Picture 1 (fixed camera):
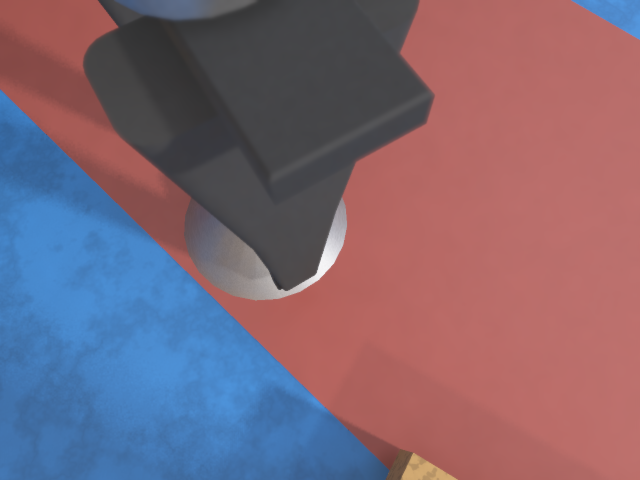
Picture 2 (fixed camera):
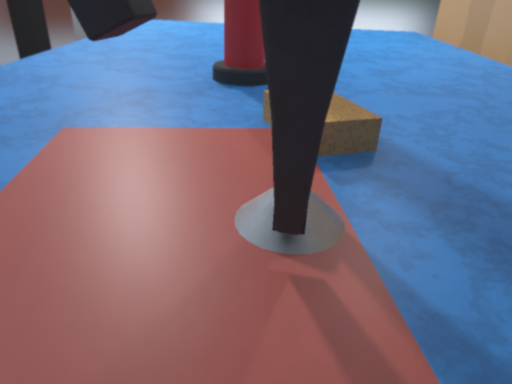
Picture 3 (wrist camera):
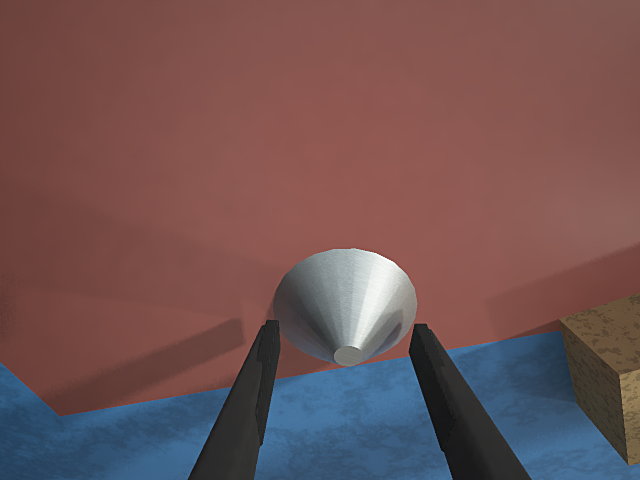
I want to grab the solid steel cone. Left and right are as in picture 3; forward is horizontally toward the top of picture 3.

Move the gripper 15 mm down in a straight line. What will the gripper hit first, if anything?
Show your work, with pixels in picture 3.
Path of the gripper's tip: [345, 336] to [343, 312]
Height above the table: 13 mm to -2 mm
After 10 mm, a finger hits the solid steel cone at [406, 323].
Answer: The solid steel cone
